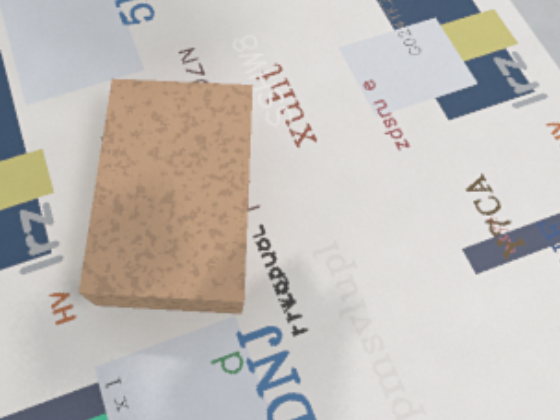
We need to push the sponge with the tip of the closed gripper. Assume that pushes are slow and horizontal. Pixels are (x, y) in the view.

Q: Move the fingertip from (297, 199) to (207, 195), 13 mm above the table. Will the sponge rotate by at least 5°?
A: No
